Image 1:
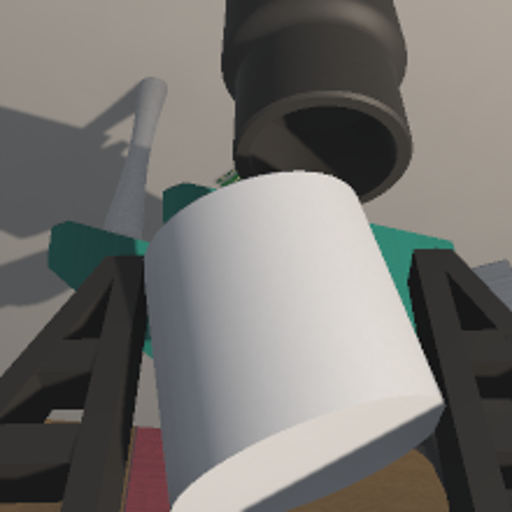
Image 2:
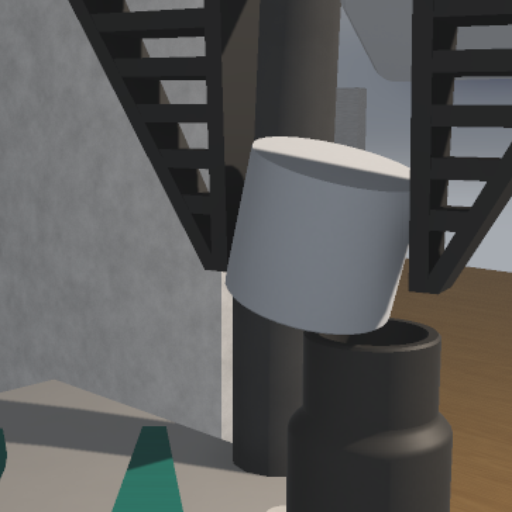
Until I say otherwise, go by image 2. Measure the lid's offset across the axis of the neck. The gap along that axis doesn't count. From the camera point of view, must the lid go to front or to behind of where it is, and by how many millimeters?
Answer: To behind, 3.2 mm
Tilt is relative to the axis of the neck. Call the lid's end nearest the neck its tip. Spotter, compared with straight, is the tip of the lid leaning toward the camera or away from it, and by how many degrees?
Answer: Away from the camera, 10°
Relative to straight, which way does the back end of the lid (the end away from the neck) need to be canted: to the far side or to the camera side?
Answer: Far side
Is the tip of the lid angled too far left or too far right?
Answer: Too far left
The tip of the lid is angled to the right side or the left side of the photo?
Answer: It is angled to the left side.
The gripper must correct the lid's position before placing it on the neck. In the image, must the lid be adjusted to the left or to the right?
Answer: To the right
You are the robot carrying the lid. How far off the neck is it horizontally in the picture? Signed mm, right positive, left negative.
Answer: -11.5 mm
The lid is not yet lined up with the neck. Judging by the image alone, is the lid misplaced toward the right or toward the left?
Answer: Toward the left
